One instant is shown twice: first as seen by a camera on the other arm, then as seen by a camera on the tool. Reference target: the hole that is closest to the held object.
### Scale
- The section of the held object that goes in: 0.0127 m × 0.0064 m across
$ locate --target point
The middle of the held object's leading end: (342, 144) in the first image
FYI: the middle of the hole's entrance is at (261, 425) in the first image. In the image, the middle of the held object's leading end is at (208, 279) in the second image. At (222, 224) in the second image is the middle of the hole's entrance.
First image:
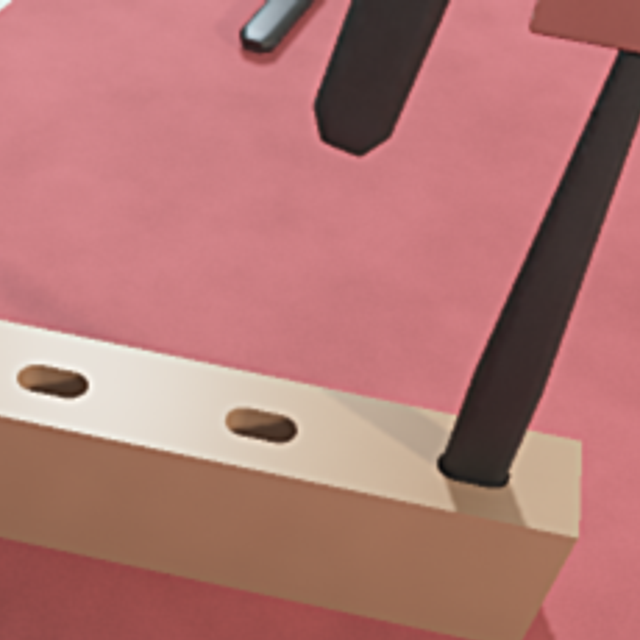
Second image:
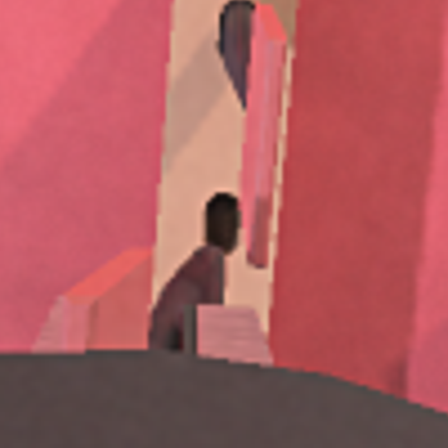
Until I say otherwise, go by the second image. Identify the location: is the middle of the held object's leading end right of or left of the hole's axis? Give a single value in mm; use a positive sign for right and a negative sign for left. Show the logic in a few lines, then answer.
Leading end at (208, 279), hole at (222, 224)
Gap along the axis ≈ 55.8 mm
Pushed straight in, it lands at (205, 200)
Its miss has a component of 17.0 px left
Scale that way ≈ 4.76 px/mm
Offset = 17.0 / 4.76 = 3.6 mm
So: -3.6
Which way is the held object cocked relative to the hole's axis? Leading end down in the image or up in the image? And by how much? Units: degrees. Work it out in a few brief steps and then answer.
Leading end at (208, 279)
50 mm back along its center line: (184, 317)
If it were straight, that would be at (212, 384)
The difference has a component of 65.8 px up in the image
At about 6.79 px/mm, that's 65.8 / 6.79 = 9.7 mm
Its rear end leans asin(9.7 / 50) = 11° that way, so its leading end points down in the image
So: 11 degrees down
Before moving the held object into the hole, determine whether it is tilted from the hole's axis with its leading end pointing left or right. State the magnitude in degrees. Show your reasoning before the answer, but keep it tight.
Leading end at (208, 279)
50 mm back along its center line: (184, 317)
If it were straight, that would be at (212, 384)
The difference has a component of 27.5 px left
At about 7.15 px/mm, that's 27.5 / 7.15 = 3.8 mm
Its rear end leans asin(3.8 / 50) = 4° that way, so its leading end points right
So: 4 degrees right
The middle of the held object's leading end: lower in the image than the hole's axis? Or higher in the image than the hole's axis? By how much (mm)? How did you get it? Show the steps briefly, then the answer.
Leading end at (208, 279), hole at (222, 224)
Gap along the axis ≈ 55.8 mm
Pushed straight in, it lands at (205, 200)
Its miss has a component of 24.3 px up in the image
Scale that way ≈ 4.61 px/mm
Offset = 24.3 / 4.61 = 5.3 mm
So: 5.3 mm higher
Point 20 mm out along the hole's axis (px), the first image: (274, 342)
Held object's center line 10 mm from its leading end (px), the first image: (368, 80)
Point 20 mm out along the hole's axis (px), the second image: (224, 251)
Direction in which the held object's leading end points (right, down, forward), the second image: [0.03, -0.01, 1.00]
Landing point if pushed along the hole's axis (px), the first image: (290, 416)
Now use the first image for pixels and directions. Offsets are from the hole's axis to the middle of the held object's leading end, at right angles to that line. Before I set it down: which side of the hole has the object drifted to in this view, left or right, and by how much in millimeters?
Right, 5.1 millimeters
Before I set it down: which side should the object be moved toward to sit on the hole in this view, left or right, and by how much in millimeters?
Left, 5.1 millimeters
